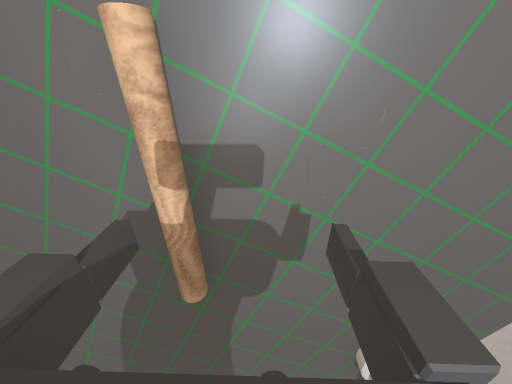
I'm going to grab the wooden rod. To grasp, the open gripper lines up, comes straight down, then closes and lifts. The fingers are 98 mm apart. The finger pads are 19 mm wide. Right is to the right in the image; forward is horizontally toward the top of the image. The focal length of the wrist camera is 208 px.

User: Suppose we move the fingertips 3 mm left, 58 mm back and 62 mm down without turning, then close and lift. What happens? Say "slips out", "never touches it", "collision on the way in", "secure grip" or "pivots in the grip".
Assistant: collision on the way in

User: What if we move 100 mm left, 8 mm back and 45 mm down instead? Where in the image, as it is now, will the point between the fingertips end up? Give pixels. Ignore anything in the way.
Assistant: (101, 203)

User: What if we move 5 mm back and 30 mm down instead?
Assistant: (237, 213)

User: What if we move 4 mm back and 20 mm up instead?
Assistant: (225, 274)
